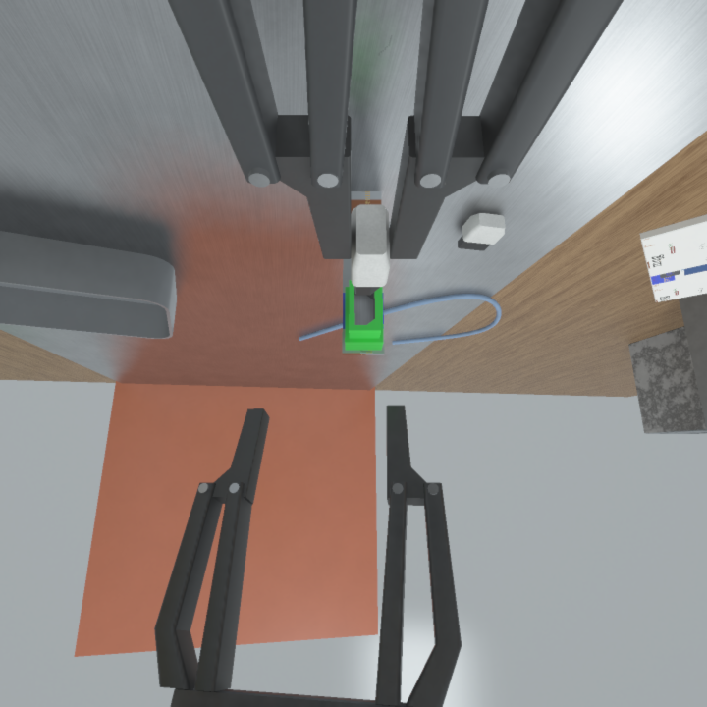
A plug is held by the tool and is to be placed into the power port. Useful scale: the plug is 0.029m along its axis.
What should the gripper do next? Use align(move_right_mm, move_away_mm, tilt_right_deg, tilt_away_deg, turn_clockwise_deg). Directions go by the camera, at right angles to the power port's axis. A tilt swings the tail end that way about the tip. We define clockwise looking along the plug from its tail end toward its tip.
align(0.0, 0.1, 0, 0, 0)
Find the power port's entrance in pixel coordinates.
[364, 304]
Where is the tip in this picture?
[367, 271]
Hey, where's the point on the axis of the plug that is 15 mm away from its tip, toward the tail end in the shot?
[369, 252]
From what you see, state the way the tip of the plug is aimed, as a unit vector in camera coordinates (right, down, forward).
[0.00, 0.24, 0.97]
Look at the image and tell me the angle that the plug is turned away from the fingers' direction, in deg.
0.3
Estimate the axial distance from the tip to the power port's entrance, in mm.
35.1
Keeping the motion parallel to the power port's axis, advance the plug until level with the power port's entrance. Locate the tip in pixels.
[364, 304]
